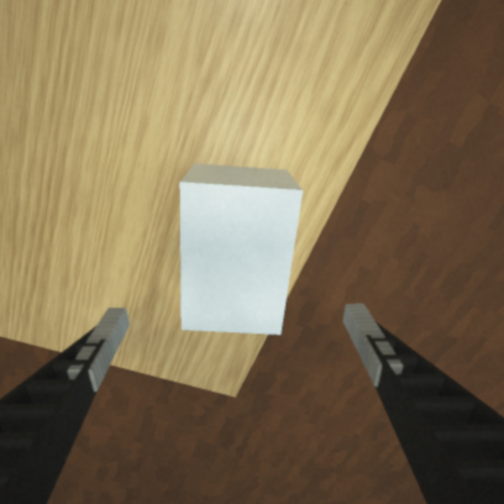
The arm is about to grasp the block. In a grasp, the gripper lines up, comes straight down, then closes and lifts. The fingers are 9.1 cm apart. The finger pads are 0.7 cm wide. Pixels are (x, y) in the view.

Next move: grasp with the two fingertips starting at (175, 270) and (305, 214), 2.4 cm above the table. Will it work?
Yes
